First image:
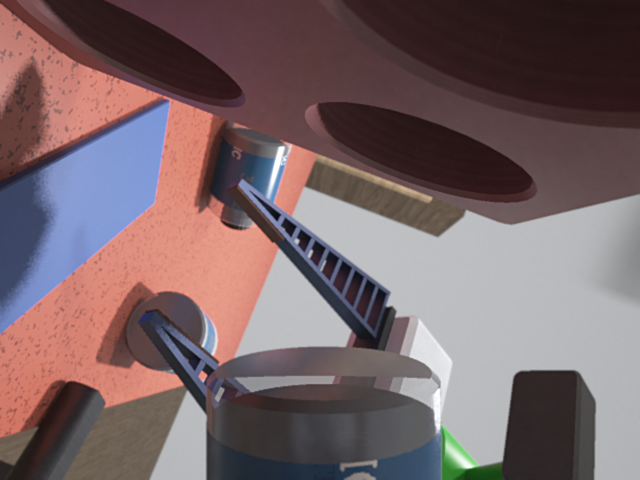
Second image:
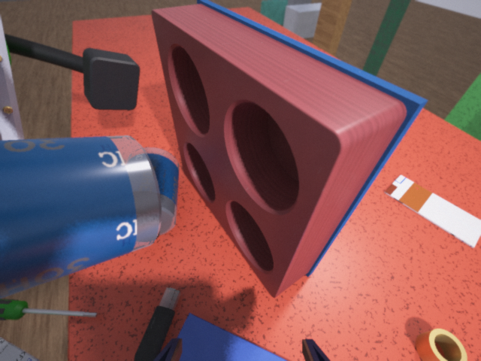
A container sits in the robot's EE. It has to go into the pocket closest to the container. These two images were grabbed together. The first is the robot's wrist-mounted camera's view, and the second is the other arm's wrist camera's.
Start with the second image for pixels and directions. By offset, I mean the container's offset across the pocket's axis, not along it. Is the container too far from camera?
Yes
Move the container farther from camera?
No
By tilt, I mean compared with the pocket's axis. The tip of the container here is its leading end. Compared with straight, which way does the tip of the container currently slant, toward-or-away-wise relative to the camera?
Away from the camera
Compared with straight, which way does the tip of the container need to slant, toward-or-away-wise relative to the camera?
Toward the camera
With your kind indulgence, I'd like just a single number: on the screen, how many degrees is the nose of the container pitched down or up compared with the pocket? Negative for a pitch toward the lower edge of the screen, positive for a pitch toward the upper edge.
-11°
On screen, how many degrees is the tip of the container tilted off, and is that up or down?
11°, down
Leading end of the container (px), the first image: [323, 367]
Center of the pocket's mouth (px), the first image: [415, 158]
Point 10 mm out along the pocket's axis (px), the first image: [402, 190]
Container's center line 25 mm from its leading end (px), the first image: [323, 470]
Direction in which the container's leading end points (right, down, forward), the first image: [0.00, -1.00, 0.00]
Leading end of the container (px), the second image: [138, 191]
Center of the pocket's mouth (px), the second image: [255, 160]
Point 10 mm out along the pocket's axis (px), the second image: [240, 167]
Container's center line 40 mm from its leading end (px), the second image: [36, 210]
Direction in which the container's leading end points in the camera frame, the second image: [0.73, -0.17, 0.66]
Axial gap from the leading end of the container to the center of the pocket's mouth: 61 mm
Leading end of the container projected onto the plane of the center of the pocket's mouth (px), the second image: [237, 149]
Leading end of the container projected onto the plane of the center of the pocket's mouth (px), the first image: [411, 136]
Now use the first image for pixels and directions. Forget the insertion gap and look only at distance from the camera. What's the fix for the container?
Move it away from the camera.
